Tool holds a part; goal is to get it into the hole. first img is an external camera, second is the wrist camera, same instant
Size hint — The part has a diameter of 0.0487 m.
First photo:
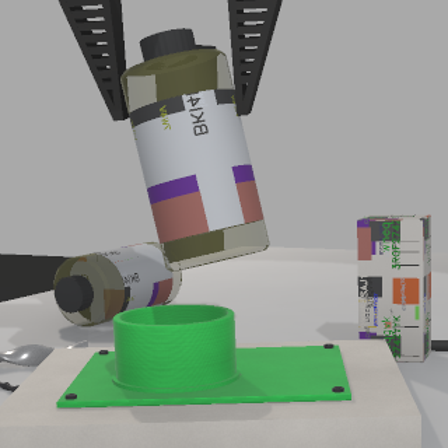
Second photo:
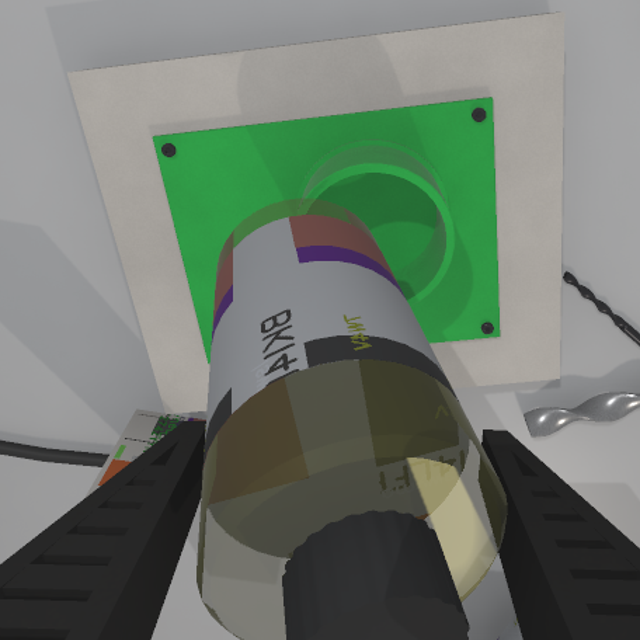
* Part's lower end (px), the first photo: [218, 260]
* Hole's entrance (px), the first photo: [173, 314]
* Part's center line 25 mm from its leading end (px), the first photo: [206, 207]
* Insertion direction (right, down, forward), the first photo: [0.03, 0.98, 0.20]
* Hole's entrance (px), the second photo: [373, 243]
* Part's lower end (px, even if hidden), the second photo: [300, 270]
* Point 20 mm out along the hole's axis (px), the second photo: [374, 268]
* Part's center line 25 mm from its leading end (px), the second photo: [310, 318]
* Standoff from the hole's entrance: 25.0 mm
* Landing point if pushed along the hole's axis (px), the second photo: [308, 239]
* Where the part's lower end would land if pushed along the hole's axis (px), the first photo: [221, 314]
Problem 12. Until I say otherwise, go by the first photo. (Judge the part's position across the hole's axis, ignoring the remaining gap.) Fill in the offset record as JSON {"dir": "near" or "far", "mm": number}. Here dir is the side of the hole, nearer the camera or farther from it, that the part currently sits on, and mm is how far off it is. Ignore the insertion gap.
{"dir": "near", "mm": 5.7}
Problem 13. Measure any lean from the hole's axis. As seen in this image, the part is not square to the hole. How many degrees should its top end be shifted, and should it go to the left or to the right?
11 degrees, to the right
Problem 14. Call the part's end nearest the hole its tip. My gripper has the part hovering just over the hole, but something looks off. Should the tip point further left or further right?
Further left.
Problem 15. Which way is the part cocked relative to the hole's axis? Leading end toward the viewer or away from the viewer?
Toward
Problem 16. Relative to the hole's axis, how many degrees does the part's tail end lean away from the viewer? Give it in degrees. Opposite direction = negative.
7
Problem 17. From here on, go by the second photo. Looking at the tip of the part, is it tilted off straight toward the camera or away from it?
Toward
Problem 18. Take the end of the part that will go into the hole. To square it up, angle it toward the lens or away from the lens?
Away from the lens
